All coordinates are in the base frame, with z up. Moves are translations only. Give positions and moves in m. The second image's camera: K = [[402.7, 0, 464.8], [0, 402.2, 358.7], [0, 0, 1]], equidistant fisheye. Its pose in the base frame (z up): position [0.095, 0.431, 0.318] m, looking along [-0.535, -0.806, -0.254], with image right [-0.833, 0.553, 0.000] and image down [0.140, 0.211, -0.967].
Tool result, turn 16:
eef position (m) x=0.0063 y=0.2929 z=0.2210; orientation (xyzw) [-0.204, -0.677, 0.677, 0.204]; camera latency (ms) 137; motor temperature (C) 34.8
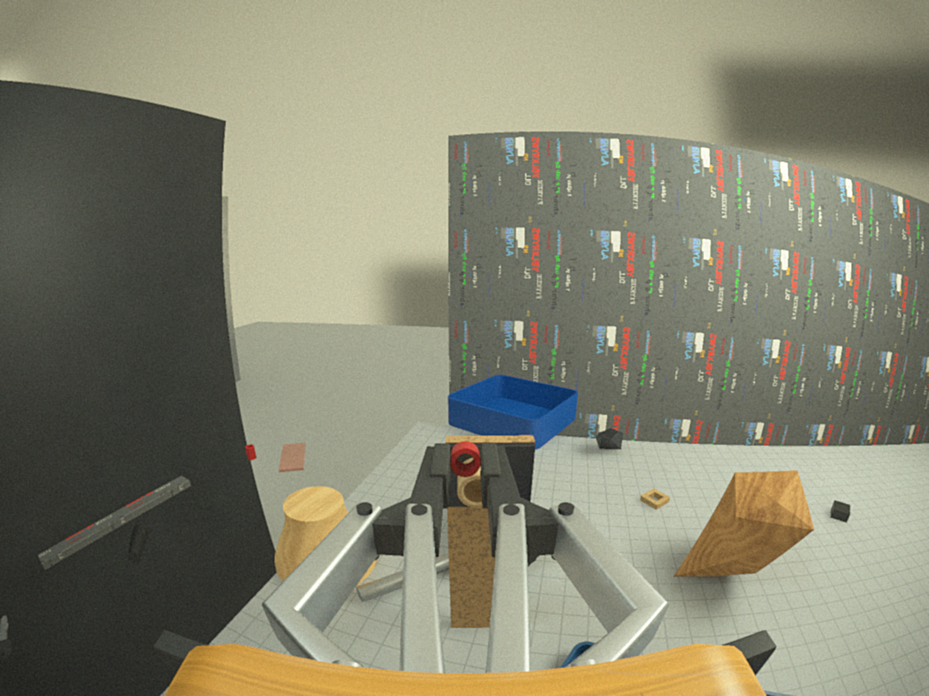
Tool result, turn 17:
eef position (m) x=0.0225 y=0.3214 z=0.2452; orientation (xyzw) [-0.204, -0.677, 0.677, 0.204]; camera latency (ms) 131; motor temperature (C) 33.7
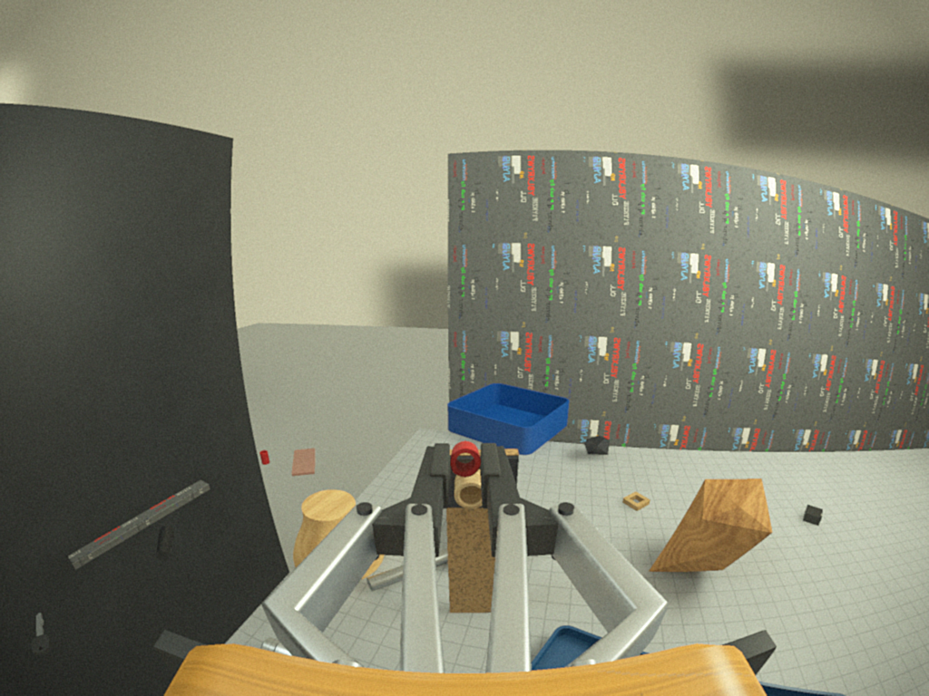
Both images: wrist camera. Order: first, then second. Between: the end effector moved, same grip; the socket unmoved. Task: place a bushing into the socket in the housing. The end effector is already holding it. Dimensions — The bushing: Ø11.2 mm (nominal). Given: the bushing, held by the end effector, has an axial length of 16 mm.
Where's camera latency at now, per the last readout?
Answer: 131 ms
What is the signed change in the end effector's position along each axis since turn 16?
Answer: x=0.0162 y=0.0285 z=0.0242
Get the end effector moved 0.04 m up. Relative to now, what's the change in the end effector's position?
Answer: x=0.0000 y=0.0000 z=0.0400
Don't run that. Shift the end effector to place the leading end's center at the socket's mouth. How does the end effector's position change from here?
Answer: x=-0.0222 y=-0.0279 z=-0.0443
